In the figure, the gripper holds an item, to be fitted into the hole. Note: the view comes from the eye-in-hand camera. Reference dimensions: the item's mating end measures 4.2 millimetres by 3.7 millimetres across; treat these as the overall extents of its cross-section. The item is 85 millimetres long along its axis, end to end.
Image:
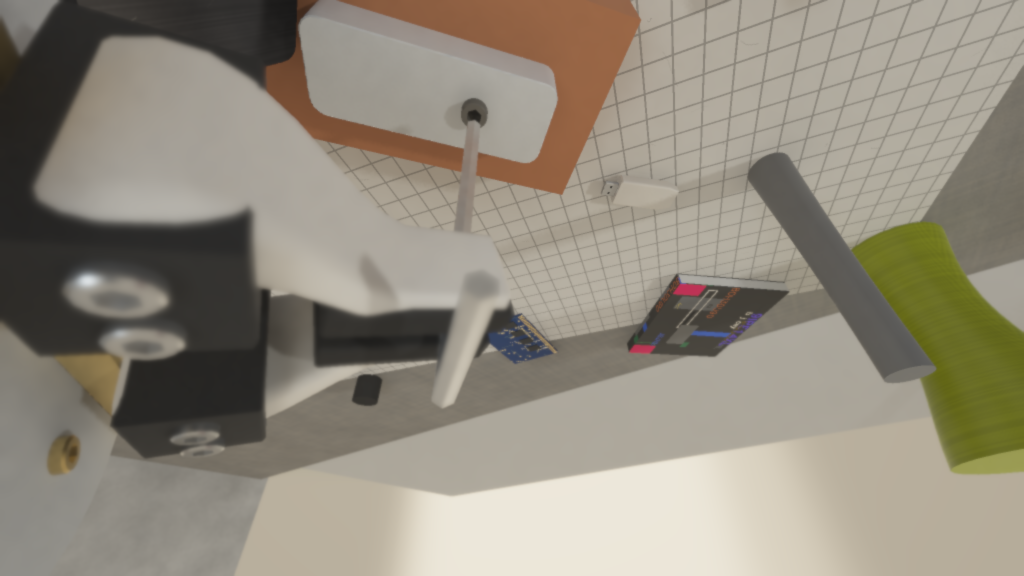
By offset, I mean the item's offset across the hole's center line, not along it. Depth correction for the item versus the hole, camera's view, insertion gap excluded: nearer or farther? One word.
farther
